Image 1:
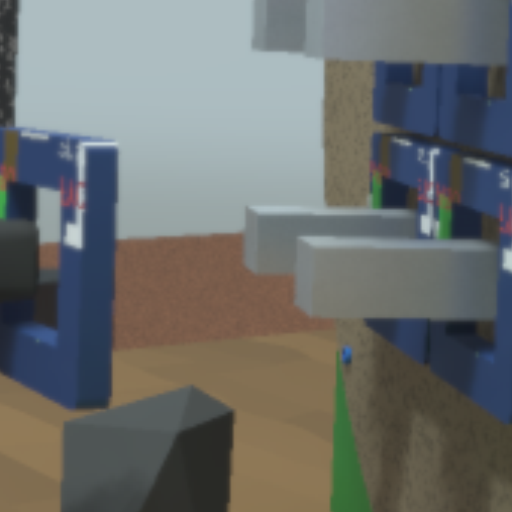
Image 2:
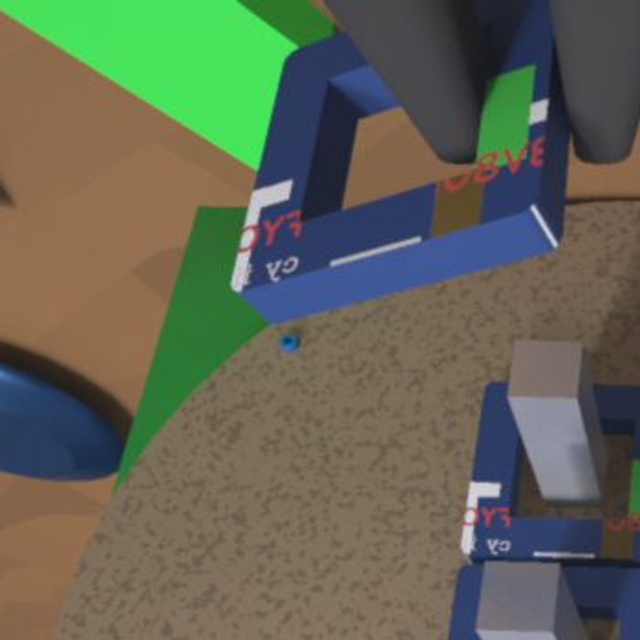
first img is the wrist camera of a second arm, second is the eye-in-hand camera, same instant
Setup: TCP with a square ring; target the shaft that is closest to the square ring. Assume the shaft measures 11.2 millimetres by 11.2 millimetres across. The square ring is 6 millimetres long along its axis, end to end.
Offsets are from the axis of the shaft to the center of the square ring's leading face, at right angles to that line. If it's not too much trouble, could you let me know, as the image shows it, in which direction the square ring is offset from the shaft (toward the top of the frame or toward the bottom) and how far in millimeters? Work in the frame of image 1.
Toward the top of the frame, 2 mm

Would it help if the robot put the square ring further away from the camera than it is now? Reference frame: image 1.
Yes

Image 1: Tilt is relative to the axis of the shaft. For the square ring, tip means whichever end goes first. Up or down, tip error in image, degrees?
Up 2°

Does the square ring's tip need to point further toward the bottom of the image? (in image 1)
Yes

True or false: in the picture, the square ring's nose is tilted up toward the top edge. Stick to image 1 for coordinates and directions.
True

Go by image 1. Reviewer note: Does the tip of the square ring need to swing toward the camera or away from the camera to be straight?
The tip needs to swing 17° toward the camera.

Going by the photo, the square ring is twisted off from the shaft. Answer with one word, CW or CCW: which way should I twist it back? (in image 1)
CW

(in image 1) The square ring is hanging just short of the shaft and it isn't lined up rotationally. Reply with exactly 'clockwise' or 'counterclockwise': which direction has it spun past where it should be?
counterclockwise

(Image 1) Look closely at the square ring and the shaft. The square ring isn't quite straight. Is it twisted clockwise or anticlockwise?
anticlockwise
